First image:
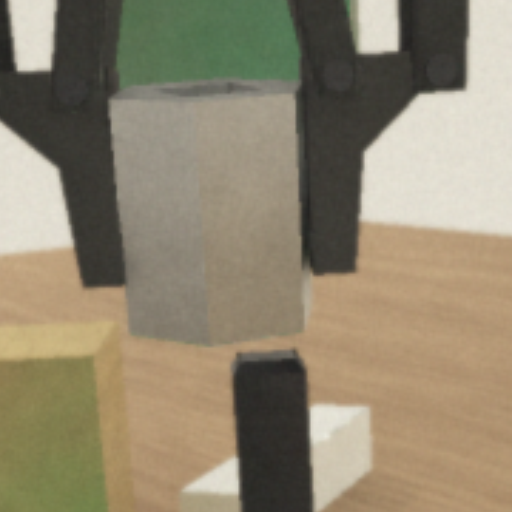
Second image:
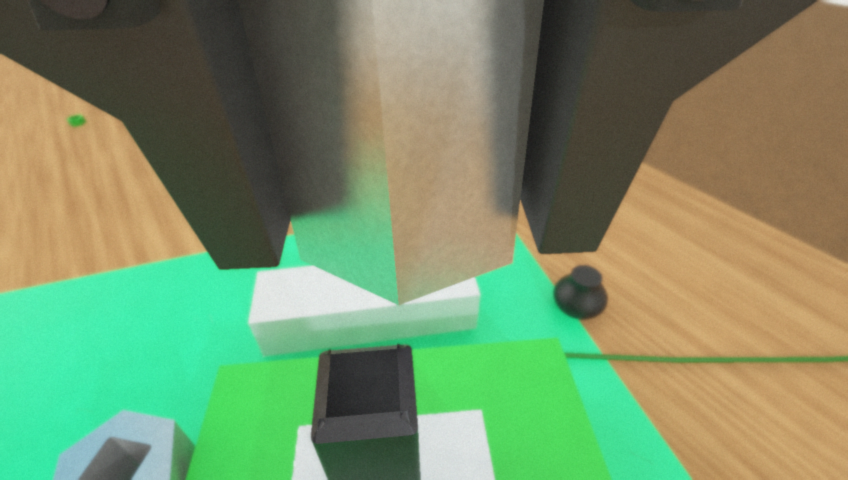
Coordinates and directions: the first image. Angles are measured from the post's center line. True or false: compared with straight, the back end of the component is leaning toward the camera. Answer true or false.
true

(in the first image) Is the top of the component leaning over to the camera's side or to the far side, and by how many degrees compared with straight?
To the camera's side, 5 degrees.

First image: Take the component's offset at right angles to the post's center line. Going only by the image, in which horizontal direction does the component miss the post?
Leftward

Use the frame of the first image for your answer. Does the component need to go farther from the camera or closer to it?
Farther from the camera, by 18 mm.

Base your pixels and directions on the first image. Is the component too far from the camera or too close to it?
Too close to the camera, by 18 mm.
